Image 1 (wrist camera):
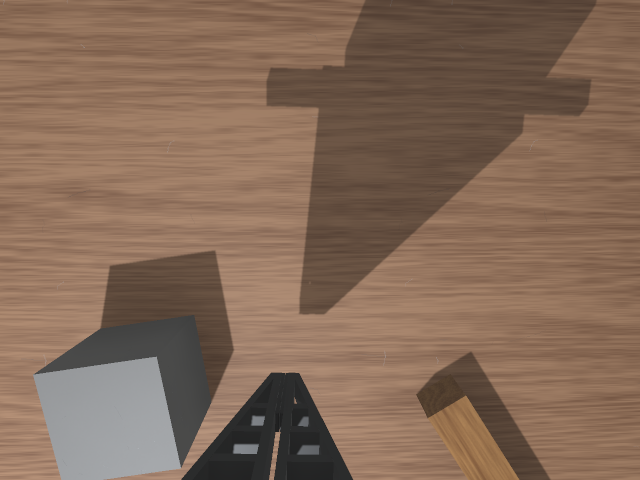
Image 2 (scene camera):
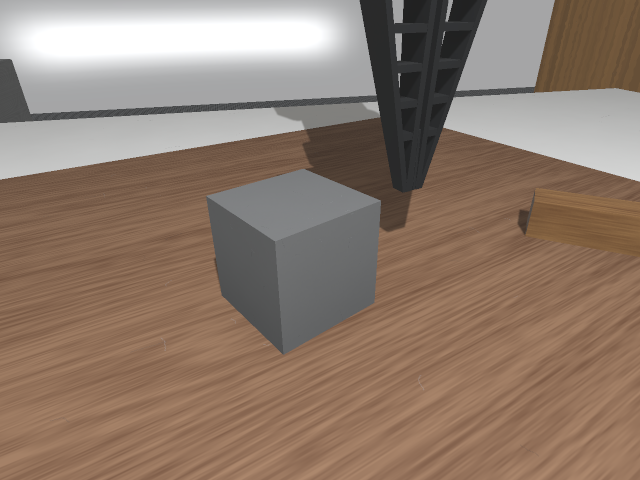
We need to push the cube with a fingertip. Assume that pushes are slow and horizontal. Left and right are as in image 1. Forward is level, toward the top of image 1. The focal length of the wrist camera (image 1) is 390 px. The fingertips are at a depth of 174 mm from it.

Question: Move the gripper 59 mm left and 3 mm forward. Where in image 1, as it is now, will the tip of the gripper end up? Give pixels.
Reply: (150, 376)

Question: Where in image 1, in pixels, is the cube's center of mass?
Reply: (136, 390)

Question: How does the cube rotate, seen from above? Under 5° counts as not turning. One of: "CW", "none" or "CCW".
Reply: CCW

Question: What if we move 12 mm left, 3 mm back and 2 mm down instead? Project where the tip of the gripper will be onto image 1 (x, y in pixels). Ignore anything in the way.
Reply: (258, 385)

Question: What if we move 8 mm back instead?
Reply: (285, 398)

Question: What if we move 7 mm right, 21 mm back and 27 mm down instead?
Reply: (303, 391)
